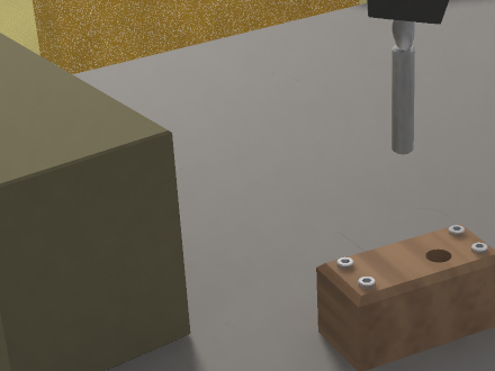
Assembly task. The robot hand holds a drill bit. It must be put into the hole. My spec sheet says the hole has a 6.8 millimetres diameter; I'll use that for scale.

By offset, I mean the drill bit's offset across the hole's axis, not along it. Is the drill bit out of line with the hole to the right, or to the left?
left
